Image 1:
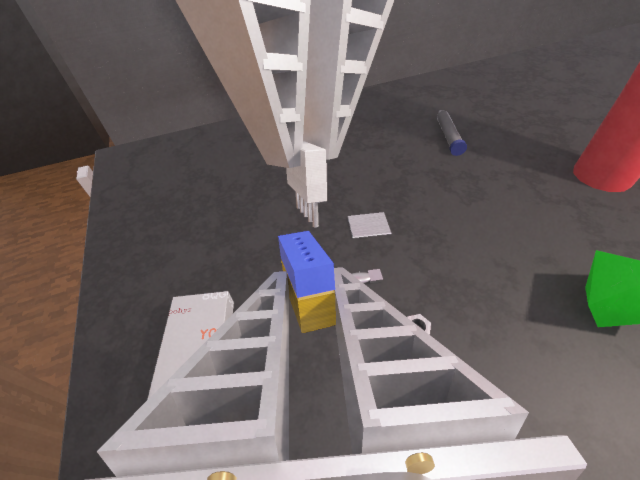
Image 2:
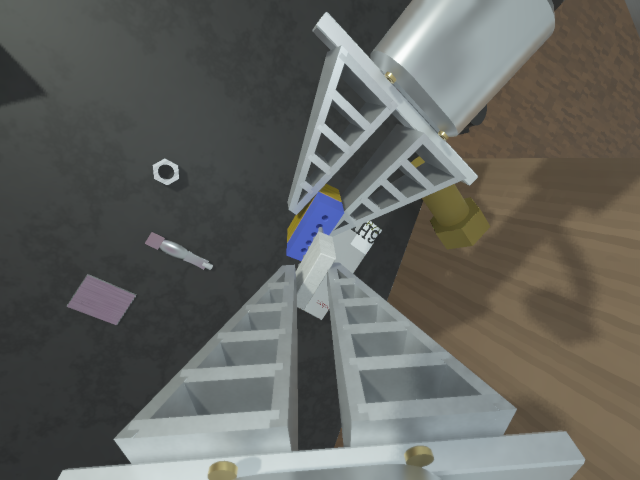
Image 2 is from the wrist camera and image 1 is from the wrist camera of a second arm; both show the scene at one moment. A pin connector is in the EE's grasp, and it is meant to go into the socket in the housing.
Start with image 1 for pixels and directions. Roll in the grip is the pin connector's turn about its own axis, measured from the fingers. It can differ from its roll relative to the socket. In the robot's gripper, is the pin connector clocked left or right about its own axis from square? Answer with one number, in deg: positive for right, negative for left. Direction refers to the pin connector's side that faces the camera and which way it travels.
-28
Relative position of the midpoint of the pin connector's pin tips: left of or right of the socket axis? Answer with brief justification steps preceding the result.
Leading end at [306, 216], socket at [302, 248]
Gap along the axis ≈ 11.4 mm
Pushed straight in, it lands at [309, 246]
Its miss has a component of 7.5 px right
Scale that way ≈ 2.82 px/mm
Offset = 7.5 / 2.82 = 2.7 mm
Answer: right
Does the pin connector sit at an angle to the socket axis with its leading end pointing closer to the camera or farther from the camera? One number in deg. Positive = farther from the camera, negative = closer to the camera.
3
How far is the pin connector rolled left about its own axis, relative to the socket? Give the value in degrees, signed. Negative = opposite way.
-2
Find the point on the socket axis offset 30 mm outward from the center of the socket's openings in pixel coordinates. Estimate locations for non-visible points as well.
[292, 161]
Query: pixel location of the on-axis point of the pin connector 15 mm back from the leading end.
[304, 172]
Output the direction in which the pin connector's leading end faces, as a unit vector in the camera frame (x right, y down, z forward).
[0.03, 0.91, 0.41]
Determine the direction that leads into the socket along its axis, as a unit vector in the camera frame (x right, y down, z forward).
[0.08, 0.93, 0.37]
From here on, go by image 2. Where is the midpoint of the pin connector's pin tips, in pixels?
[310, 247]
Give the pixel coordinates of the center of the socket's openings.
[314, 235]
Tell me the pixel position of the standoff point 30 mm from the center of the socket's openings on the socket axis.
[317, 279]
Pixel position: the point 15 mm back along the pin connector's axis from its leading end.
[311, 268]
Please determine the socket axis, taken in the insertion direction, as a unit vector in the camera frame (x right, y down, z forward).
[-0.06, -0.58, 0.81]
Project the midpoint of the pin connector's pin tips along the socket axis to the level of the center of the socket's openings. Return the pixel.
[309, 232]
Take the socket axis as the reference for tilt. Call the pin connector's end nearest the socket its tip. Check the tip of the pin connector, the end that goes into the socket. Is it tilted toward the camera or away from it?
Away from it
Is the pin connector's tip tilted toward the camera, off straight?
No.
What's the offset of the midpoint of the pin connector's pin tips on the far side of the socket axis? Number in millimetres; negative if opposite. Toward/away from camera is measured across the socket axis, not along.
-1.5
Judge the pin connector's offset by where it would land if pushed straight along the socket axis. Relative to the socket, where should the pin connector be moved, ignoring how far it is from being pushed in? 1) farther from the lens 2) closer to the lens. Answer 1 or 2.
1
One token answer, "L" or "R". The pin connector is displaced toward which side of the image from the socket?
L
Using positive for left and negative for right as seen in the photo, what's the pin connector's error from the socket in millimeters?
+2.2 mm
